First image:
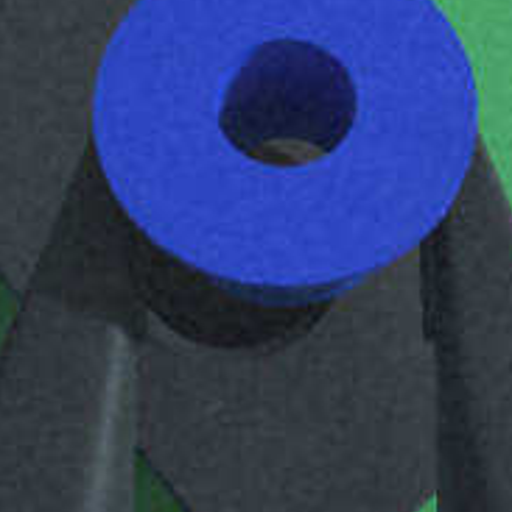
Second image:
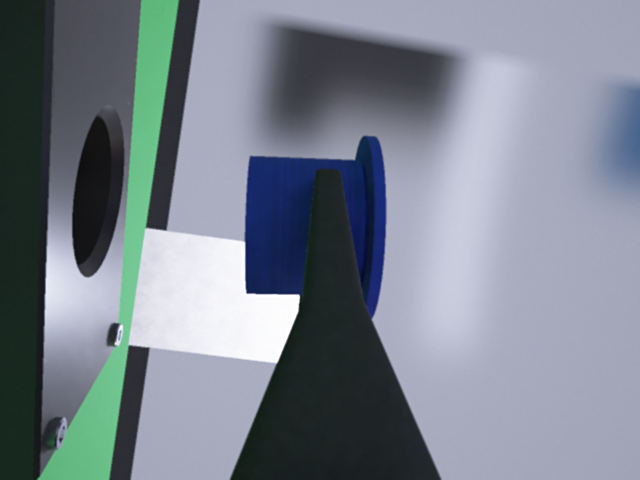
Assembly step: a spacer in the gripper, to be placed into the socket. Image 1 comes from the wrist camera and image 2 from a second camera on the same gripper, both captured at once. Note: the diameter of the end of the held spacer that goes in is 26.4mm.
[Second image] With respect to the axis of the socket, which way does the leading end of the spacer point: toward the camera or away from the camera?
away

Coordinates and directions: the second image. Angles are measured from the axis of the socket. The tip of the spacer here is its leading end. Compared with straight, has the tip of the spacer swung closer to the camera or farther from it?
farther

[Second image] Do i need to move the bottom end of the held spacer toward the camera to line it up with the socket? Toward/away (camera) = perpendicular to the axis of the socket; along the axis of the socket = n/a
yes

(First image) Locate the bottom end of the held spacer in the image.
(285,192)

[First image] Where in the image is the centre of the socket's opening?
(231,247)

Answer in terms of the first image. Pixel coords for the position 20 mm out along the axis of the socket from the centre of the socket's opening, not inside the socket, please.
(235,207)

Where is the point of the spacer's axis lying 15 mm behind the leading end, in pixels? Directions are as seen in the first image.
(285,137)

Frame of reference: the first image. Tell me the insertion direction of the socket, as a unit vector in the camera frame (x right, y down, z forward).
[-0.07, 0.30, 0.95]

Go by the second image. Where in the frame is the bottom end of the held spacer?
(248,225)

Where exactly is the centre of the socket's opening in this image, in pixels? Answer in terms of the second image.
(101,192)

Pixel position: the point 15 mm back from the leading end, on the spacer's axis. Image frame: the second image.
(326,227)

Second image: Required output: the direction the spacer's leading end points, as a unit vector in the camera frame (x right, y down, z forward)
[-1.00, -0.03, -0.07]

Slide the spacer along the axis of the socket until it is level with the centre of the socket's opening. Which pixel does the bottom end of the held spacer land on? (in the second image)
(107,205)

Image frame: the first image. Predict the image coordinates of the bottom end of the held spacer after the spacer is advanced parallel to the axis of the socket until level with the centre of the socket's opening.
(271,247)

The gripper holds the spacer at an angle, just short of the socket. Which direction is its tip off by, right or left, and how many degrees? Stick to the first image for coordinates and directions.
Right, 4 degrees

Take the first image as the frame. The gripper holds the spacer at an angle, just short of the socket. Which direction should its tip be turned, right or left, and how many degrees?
Left, 4 degrees
